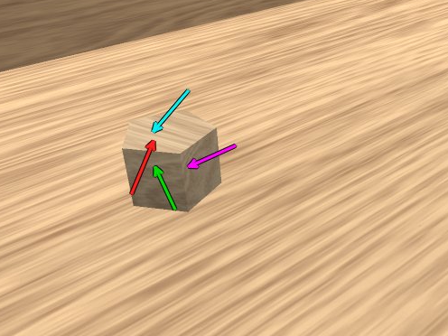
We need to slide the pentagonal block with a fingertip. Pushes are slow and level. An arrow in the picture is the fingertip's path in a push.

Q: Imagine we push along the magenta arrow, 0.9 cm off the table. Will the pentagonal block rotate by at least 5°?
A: No.
